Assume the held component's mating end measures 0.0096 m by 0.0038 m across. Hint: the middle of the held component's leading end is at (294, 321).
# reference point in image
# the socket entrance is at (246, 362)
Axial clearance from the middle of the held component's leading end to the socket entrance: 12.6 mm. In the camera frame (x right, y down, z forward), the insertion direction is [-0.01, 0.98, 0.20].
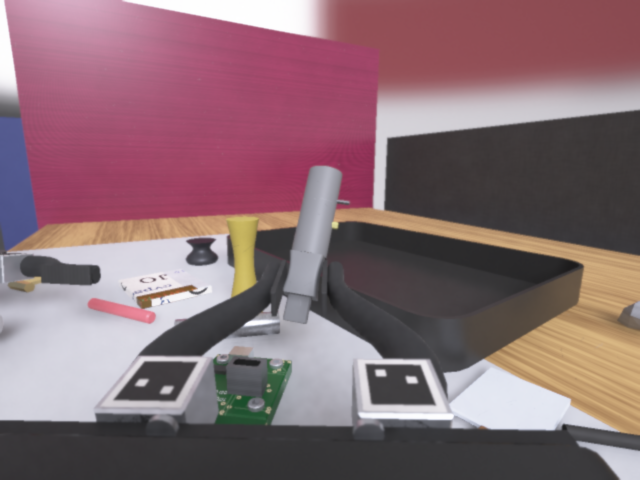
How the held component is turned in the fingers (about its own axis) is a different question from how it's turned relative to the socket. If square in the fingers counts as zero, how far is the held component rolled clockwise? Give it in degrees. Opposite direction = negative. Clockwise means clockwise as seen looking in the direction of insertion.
+4
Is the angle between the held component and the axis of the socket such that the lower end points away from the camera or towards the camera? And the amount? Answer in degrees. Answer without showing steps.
towards, 28 deg
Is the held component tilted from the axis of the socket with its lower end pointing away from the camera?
no
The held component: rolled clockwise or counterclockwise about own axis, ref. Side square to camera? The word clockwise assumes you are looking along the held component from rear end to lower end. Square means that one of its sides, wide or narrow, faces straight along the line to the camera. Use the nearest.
clockwise
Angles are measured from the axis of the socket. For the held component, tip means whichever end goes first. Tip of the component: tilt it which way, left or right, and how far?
14° to the right
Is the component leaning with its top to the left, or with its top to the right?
Top to the right
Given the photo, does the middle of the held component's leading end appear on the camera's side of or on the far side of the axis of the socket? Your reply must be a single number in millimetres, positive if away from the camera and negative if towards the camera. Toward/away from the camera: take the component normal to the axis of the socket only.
+6.3
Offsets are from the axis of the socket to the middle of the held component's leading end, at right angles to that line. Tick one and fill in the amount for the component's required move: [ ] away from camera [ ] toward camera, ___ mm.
Toward camera, 6.3 mm
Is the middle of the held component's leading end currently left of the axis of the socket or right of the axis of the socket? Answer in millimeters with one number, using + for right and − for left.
+18.5
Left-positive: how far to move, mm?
18.5 mm
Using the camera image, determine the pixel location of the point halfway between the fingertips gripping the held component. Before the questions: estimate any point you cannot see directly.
(305, 270)
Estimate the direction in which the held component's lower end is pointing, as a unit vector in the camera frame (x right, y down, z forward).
[-0.19, 0.94, -0.30]
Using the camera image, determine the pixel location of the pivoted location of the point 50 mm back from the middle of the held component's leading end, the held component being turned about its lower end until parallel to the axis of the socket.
(293, 194)
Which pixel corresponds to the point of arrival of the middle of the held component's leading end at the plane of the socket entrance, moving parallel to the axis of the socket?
(294, 351)
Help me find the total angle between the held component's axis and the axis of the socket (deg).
31 deg
